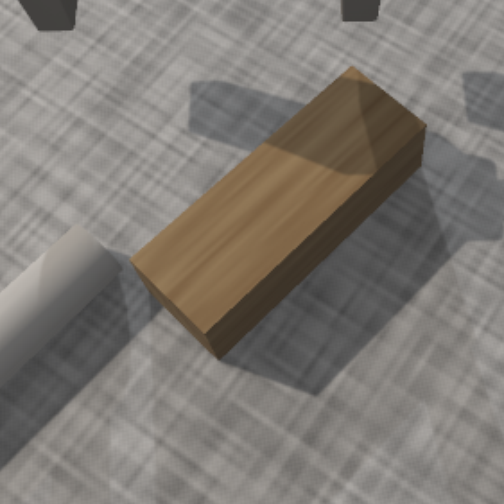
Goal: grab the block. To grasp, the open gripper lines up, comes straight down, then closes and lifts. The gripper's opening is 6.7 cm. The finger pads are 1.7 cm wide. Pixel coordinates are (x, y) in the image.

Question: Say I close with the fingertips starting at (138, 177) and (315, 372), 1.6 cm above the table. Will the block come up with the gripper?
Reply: Yes.
